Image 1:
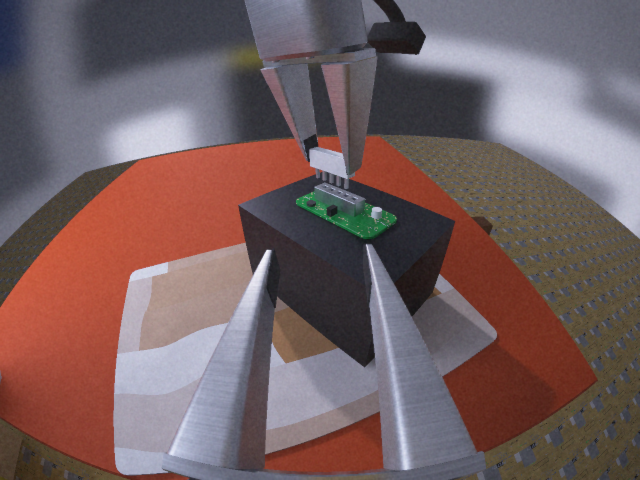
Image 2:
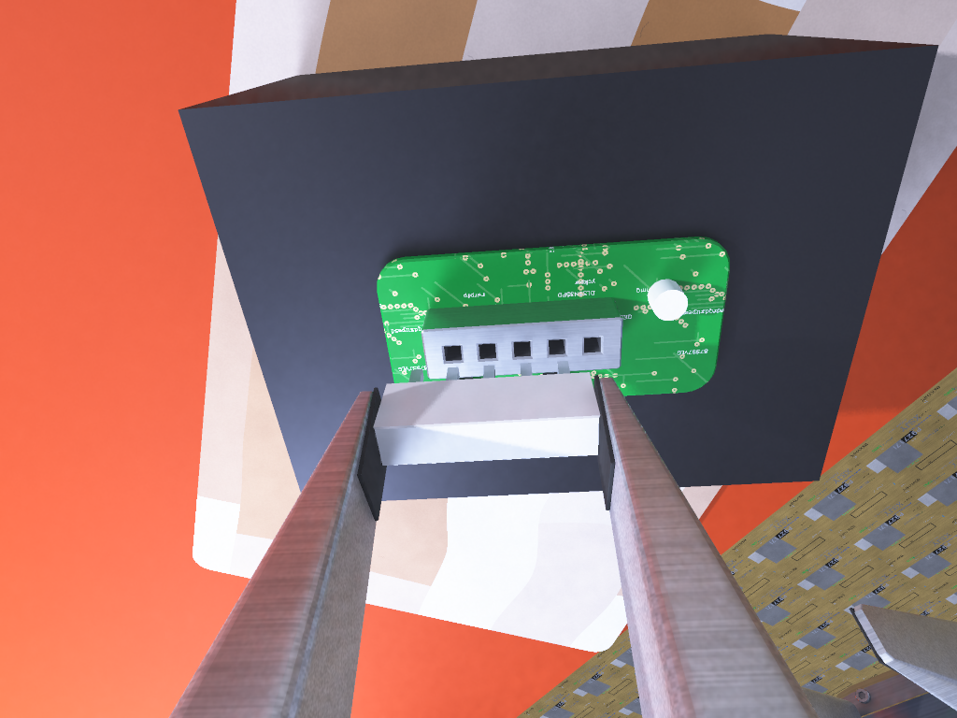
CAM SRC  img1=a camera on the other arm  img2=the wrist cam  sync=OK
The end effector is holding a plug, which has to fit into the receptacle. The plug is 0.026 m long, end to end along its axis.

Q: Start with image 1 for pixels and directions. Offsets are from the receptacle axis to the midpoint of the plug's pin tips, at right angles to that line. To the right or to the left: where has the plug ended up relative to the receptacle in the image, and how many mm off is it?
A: To the left, 6 mm

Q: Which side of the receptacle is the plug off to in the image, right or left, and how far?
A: Left, 6 mm

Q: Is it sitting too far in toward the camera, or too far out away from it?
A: Too far out away from it

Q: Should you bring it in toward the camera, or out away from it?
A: In toward the camera
